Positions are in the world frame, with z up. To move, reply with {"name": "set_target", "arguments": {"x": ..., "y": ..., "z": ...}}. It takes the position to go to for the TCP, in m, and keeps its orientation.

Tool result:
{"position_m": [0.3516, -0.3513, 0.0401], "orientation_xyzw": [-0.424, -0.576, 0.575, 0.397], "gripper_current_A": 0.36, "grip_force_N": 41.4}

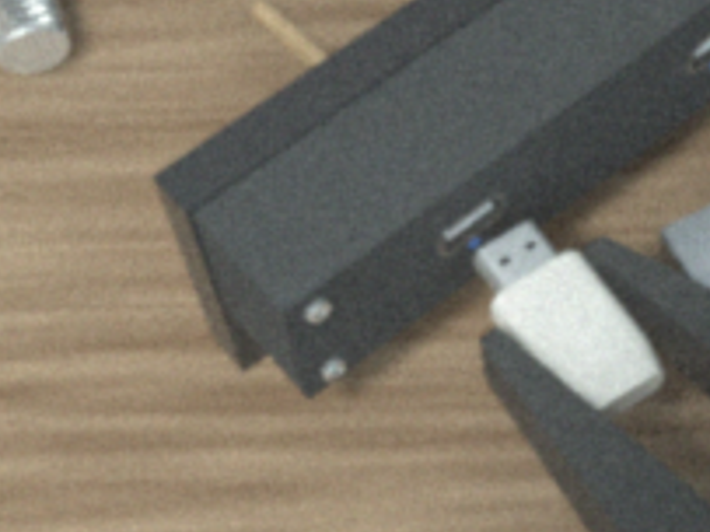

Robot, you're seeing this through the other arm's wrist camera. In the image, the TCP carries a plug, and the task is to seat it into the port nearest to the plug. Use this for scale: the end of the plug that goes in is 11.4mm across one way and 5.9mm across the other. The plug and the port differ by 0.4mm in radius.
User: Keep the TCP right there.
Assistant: {"name": "set_target", "arguments": {"x": 0.3516, "y": -0.3513, "z": 0.0401}}
